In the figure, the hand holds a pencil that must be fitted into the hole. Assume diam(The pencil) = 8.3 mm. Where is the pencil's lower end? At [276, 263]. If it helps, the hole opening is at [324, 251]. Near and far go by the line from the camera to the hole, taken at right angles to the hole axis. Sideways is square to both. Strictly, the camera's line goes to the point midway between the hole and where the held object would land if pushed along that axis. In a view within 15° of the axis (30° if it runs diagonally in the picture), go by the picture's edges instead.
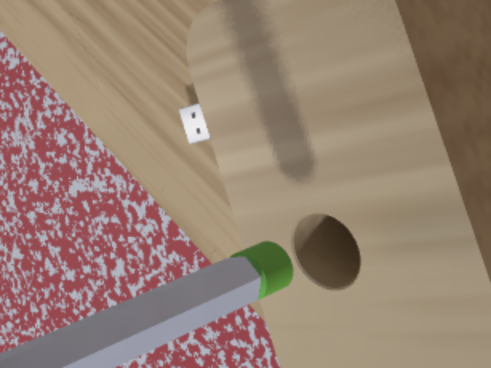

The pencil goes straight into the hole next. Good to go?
Yes. It's lined up and straight, so guide it straight in.
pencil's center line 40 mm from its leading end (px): [106, 339]
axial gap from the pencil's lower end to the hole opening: 14 mm
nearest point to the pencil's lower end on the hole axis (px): [276, 273]
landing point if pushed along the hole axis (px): [324, 241]
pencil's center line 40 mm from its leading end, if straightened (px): [106, 339]
